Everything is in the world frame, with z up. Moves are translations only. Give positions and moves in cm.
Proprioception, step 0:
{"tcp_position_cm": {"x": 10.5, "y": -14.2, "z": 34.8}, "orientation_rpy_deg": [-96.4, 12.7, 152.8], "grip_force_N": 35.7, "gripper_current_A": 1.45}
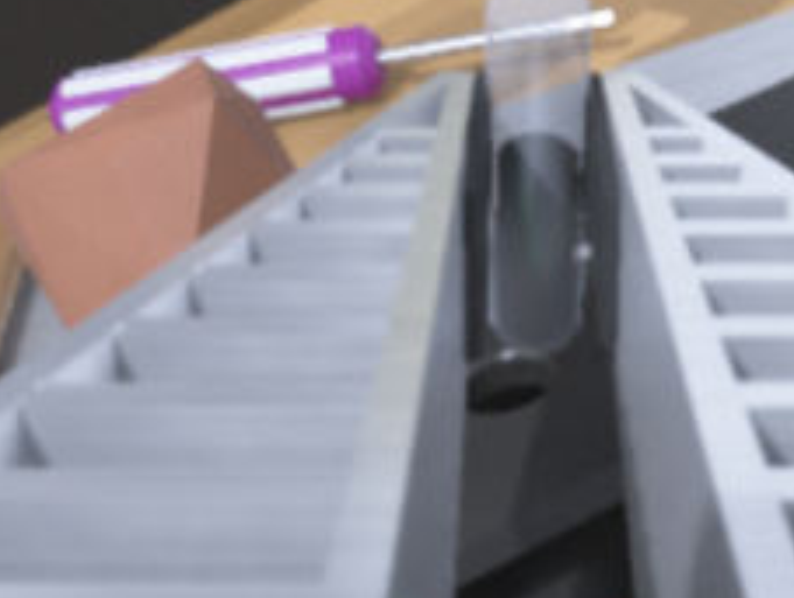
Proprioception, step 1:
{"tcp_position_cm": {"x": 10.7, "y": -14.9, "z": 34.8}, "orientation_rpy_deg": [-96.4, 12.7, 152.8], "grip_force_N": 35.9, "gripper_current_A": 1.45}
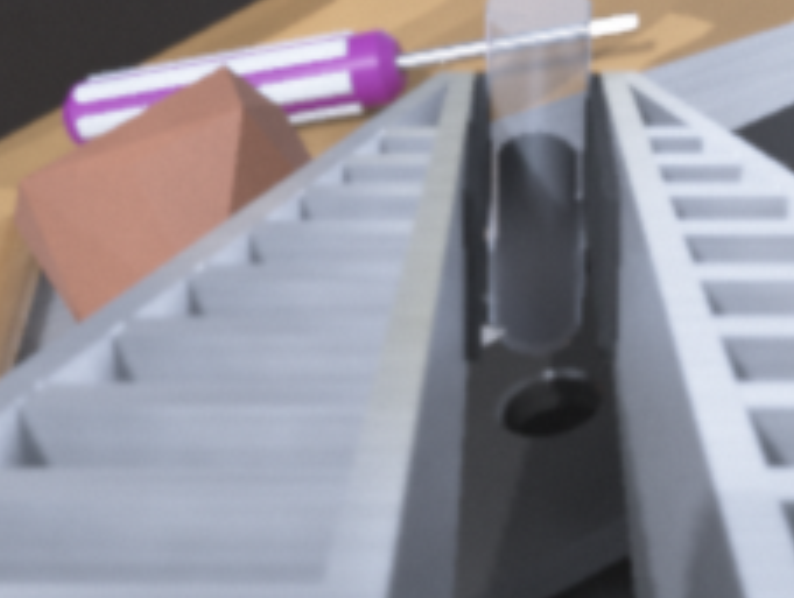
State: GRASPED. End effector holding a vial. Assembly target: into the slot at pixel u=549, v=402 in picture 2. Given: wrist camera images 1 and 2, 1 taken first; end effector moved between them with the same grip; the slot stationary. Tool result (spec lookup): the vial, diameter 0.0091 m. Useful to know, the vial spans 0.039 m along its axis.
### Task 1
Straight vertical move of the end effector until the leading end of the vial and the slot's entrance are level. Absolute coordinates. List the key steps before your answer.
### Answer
Now at {"x": 10.7, "y": -14.9, "z": 34.8}
Move by {"x": 0.0, "y": 0.0, "z": -1.2}
x: 10.7 + 0.0 = 10.7
y: -14.9 + 0.0 = -14.9
z: 34.8 - 1.2 = 33.6
So: {"x": 10.7, "y": -14.9, "z": 33.6}
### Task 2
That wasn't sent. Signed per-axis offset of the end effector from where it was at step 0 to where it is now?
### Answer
{"x": 0.2, "y": -0.7, "z": 0.0}
